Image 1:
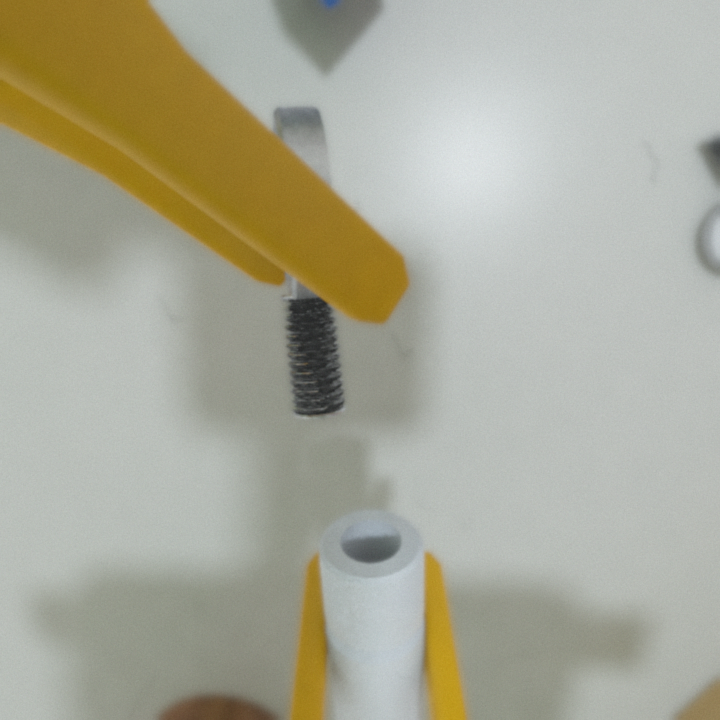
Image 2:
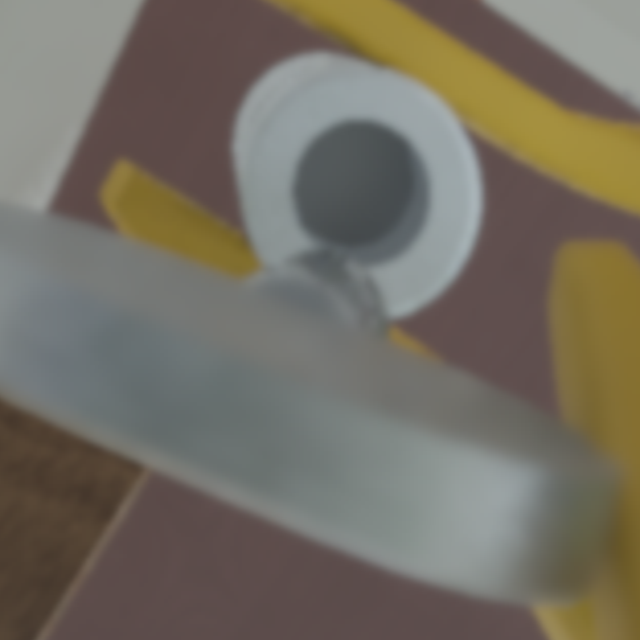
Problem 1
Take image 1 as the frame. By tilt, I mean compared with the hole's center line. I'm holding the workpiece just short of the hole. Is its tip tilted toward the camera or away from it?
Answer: Toward the camera.
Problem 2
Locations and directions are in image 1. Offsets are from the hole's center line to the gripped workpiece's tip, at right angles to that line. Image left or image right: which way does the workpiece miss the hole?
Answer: Image left
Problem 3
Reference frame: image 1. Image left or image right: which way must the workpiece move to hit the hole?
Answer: Image right
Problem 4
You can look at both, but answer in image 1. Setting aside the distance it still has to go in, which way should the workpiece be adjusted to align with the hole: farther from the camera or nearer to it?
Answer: Nearer
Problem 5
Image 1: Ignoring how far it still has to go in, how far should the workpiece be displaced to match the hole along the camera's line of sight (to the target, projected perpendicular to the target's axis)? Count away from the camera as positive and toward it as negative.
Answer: -0.8 mm
